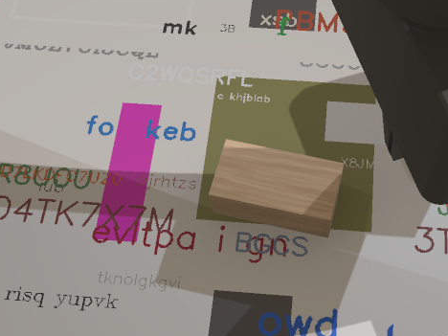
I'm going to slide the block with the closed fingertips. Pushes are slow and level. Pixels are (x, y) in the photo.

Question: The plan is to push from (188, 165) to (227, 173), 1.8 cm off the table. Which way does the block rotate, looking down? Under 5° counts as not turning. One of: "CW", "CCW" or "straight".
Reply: straight
